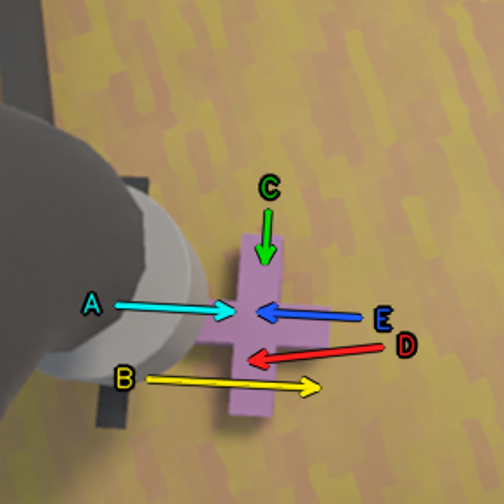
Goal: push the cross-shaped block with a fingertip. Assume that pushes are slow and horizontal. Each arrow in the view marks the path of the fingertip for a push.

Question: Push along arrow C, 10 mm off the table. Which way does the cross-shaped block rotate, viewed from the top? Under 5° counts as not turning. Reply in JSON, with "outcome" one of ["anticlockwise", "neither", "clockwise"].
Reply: {"outcome": "neither"}
